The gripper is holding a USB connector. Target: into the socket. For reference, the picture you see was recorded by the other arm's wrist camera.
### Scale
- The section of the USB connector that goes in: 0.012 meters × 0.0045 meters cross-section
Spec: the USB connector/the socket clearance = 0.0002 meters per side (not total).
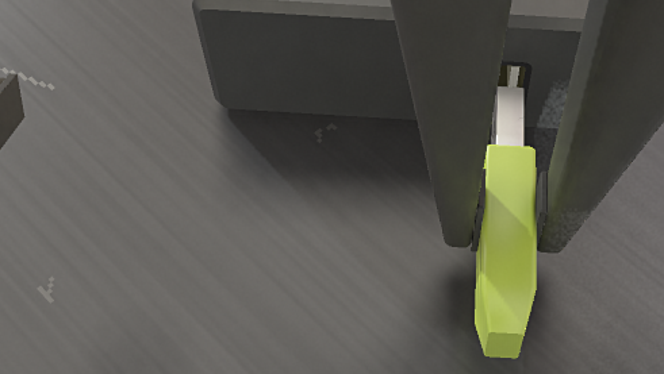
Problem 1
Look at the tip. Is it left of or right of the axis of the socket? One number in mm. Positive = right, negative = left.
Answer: 0
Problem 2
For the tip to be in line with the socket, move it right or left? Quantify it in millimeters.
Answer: 0 mm
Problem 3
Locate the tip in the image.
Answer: (507, 106)
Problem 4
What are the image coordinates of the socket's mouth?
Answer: (507, 86)
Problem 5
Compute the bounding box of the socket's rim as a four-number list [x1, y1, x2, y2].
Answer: [490, 64, 525, 107]
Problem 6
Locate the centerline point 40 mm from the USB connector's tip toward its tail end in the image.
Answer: (503, 335)
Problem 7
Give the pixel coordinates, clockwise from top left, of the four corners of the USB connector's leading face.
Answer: (496, 85), (524, 86), (517, 126), (491, 124)
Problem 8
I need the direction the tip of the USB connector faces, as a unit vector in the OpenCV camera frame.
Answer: [0.05, -0.81, 0.58]
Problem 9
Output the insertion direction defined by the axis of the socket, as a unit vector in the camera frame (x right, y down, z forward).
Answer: [0.05, -0.81, 0.58]
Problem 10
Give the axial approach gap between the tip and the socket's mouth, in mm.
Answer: 4 mm
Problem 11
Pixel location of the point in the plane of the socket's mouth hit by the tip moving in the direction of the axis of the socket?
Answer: (507, 87)
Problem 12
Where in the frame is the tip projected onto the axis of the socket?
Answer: (507, 105)
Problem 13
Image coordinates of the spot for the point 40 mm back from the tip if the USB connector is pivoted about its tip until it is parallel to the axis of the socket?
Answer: (503, 335)
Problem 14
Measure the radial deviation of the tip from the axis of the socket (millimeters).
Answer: 0 mm
